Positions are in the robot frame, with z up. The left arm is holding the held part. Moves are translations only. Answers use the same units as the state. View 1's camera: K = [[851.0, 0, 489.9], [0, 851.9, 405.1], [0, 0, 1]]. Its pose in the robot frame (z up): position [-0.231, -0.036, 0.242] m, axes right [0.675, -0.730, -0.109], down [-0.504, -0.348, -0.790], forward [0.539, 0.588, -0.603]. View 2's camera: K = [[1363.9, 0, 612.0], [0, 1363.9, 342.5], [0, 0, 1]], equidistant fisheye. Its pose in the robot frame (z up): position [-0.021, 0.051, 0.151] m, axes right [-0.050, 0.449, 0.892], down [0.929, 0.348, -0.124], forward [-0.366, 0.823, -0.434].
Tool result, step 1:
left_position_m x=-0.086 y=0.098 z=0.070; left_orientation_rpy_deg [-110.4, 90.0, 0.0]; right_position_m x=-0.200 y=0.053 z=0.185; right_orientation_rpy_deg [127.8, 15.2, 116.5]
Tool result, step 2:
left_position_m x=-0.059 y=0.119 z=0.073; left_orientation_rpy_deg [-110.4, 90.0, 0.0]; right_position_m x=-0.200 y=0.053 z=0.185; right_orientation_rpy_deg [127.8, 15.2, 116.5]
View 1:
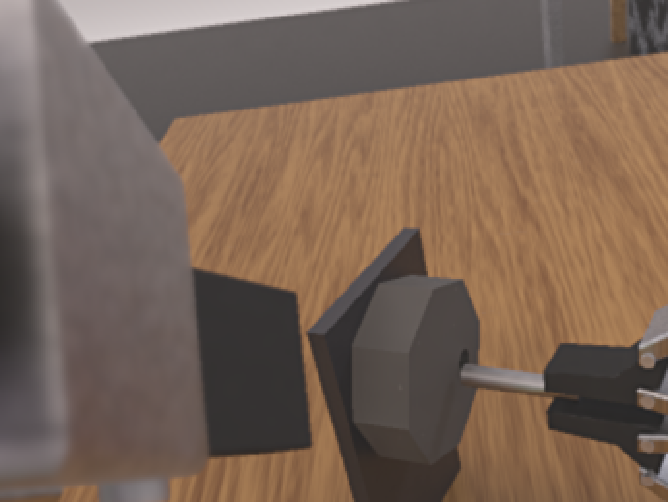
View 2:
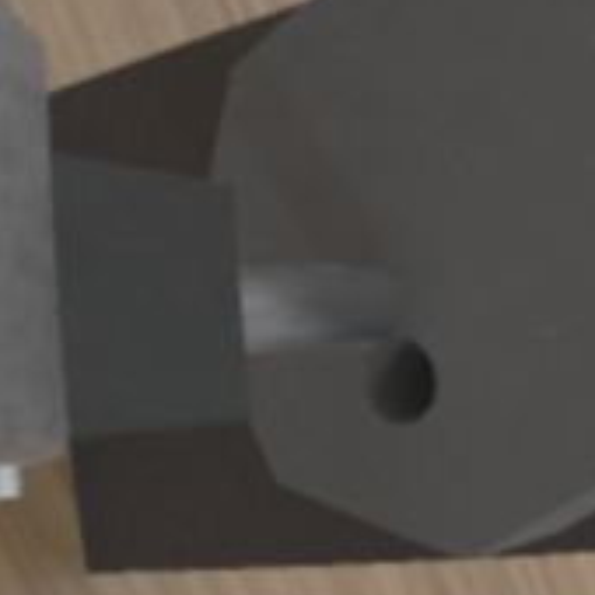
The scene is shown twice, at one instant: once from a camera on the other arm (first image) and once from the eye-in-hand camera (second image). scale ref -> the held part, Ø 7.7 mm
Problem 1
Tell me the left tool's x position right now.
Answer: -0.059 m
